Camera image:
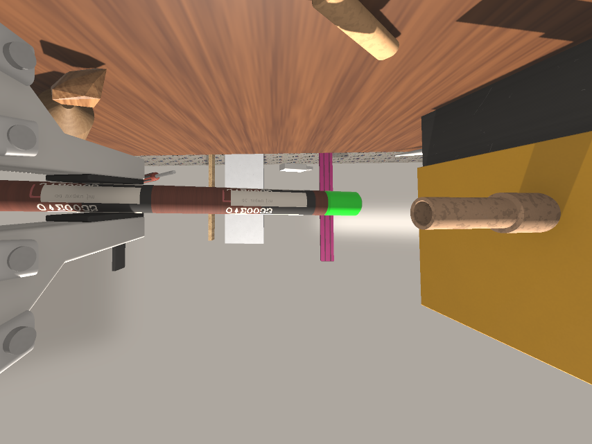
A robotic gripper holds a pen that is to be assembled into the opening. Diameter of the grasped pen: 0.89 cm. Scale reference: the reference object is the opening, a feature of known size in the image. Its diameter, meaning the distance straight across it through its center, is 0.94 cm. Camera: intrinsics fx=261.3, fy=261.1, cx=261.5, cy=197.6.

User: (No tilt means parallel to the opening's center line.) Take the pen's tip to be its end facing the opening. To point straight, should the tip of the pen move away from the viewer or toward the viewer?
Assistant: toward
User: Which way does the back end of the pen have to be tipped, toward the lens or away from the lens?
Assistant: Away from the lens
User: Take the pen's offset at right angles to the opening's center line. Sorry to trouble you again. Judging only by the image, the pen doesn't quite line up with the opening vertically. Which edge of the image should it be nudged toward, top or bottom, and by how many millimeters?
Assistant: Bottom, 4 mm
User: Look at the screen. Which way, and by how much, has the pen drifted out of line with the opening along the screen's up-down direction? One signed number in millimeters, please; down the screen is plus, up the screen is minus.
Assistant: -4 mm
